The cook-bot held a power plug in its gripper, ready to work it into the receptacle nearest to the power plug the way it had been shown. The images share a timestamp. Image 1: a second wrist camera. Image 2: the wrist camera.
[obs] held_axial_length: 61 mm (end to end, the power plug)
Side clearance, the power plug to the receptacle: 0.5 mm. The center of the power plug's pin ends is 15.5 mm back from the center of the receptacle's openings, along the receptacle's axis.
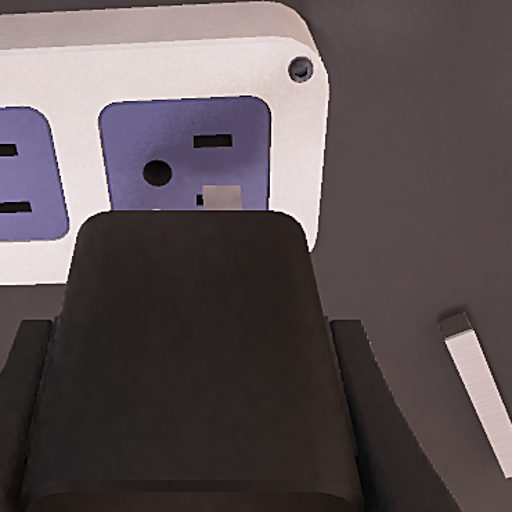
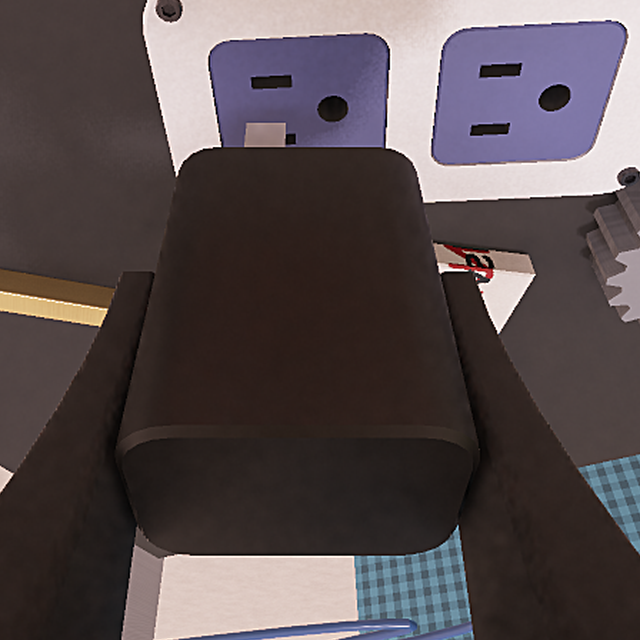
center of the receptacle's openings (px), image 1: x=187, y=172
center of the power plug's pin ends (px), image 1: x=191, y=218
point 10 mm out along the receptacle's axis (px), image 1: x=186, y=198
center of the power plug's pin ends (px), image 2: x=297, y=157
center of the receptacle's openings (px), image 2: x=301, y=110
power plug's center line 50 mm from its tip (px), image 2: x=297, y=407
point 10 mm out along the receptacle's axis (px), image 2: x=302, y=142
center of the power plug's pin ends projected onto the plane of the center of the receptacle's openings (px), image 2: x=296, y=107
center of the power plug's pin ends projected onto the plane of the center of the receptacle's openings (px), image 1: x=192, y=175

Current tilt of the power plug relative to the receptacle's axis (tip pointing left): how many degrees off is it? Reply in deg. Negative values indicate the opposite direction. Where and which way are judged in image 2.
0

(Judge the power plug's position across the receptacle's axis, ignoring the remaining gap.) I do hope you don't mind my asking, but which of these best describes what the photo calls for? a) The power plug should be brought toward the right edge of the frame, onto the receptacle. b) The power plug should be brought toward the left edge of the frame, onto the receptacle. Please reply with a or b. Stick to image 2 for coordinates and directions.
a

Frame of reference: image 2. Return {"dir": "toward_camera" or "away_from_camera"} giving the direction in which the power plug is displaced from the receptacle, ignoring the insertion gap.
{"dir": "toward_camera"}

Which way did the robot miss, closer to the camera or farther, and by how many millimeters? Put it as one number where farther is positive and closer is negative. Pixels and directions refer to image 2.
-1 mm

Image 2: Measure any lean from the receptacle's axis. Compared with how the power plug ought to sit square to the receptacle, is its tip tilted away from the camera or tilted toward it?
Away from the camera

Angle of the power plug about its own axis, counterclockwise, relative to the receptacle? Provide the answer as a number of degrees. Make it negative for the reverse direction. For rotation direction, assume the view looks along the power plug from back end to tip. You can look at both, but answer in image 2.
-3

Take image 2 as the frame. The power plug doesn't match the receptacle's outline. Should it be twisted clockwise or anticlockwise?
anticlockwise

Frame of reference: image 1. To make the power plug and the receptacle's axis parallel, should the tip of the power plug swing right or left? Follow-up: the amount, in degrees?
right, 1°

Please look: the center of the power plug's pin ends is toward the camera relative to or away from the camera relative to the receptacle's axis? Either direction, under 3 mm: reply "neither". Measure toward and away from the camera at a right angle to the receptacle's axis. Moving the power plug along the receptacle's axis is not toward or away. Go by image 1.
neither
